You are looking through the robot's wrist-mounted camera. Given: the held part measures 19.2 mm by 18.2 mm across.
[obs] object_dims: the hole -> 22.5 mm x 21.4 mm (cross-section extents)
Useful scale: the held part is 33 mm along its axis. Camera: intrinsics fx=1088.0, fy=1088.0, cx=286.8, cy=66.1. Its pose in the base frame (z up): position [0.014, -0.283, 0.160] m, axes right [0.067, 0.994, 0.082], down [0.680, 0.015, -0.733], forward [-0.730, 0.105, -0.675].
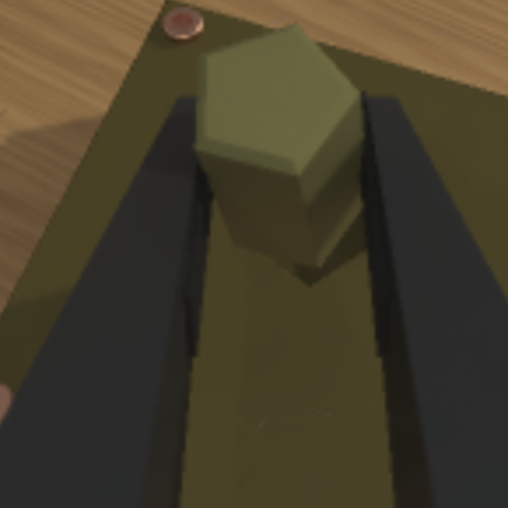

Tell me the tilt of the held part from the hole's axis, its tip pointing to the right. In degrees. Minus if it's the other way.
+5.3
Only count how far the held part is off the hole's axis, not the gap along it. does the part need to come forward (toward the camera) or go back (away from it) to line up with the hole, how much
back, 8.3 mm
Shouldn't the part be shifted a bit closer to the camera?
No
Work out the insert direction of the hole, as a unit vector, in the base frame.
[-0.23, 0.10, -0.97]
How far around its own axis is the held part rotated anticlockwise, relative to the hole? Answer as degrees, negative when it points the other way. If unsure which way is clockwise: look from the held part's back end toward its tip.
+19.5
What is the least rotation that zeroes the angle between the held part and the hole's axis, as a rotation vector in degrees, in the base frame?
[-6, -5, 1]
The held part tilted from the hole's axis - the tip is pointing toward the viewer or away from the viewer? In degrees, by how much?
5.1° away
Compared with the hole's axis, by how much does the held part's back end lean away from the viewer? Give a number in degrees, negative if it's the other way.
-5.1
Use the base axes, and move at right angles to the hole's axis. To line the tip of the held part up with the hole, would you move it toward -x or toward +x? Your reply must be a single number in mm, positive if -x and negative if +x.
+7.9
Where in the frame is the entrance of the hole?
(309, 213)
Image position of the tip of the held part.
(295, 205)
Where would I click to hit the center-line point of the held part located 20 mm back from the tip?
(280, 144)
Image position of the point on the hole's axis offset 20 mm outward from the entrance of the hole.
(312, 150)
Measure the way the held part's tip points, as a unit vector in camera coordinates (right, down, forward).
[0.09, 0.48, 0.87]
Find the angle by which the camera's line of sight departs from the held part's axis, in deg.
22.2
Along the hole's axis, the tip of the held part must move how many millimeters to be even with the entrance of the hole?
19.4 mm
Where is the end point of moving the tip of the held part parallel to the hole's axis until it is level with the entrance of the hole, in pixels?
(294, 263)
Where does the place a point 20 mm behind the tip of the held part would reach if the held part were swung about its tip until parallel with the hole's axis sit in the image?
(296, 131)
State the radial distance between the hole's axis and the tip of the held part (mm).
8.6
